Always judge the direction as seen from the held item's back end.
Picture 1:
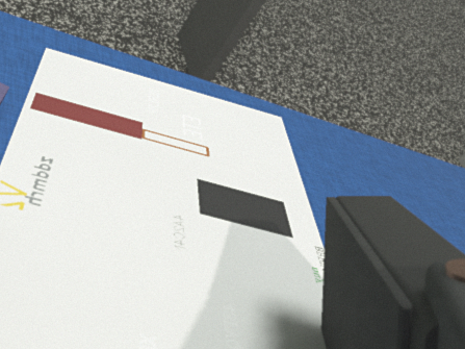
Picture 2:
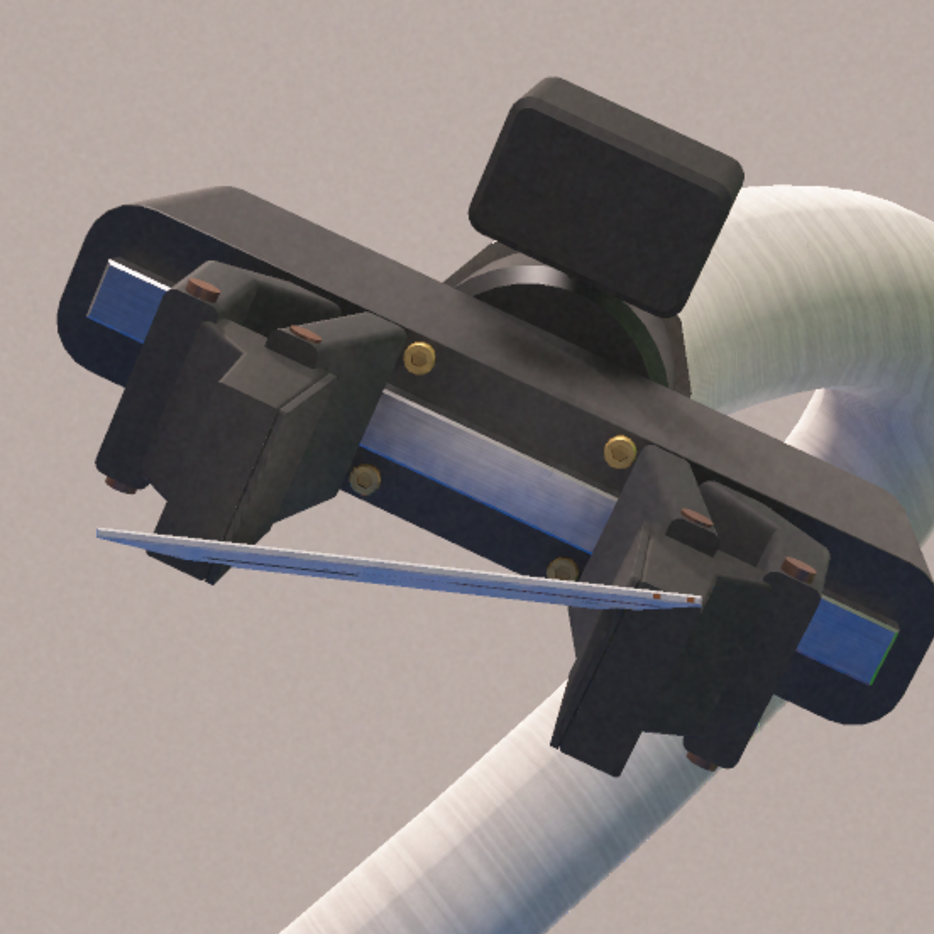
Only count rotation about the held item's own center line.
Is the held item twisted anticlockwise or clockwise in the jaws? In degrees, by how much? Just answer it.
Clockwise, 19 degrees

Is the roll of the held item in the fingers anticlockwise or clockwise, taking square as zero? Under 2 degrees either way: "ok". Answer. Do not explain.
Clockwise

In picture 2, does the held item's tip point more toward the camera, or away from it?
Toward
